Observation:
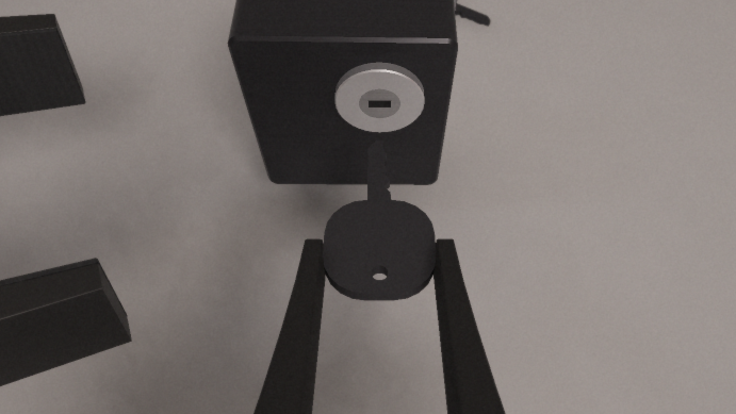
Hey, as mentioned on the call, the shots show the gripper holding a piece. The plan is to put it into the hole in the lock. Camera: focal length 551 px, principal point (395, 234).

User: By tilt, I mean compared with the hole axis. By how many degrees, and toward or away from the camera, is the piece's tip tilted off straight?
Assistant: 5 degrees, away from the camera.
